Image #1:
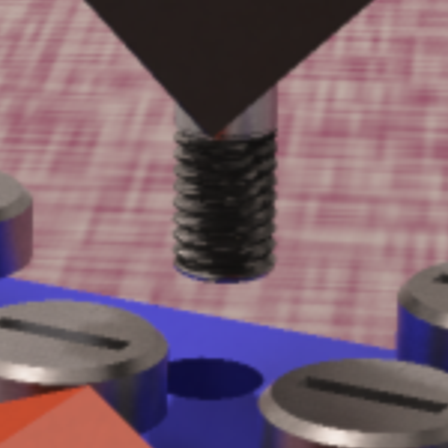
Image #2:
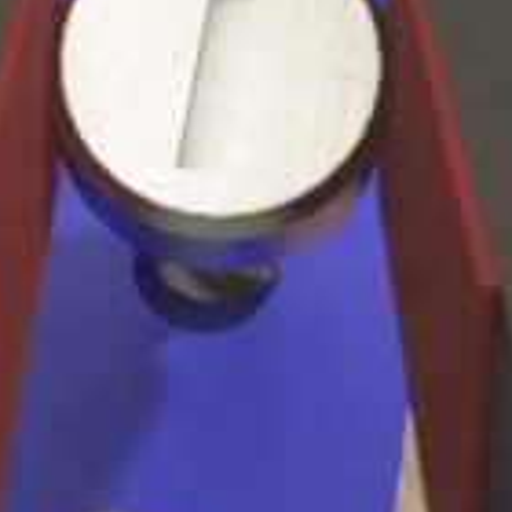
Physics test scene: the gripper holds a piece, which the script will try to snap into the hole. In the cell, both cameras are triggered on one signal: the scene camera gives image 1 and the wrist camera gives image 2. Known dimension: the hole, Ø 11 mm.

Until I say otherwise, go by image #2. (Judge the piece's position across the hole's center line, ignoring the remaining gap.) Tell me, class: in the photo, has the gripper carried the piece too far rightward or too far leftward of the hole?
It has carried it too far rightward.
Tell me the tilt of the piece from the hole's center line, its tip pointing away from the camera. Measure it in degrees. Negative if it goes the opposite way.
0
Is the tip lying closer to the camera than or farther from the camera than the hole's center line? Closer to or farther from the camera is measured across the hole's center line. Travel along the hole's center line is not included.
closer
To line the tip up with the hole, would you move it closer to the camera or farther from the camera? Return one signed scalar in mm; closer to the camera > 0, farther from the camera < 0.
-1.4
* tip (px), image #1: [224, 267]
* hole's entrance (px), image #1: [205, 378]
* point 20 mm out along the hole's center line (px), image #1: [207, 180]
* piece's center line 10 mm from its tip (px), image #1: [225, 167]
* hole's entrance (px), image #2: [205, 256]
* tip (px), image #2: [217, 231]
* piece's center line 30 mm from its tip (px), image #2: [220, 67]
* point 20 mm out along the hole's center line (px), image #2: [205, 168]
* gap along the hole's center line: 11.2 mm
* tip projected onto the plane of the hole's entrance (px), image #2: [216, 276]
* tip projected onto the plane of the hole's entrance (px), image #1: [222, 377]
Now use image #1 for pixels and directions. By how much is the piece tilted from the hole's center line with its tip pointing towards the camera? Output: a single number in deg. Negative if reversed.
0
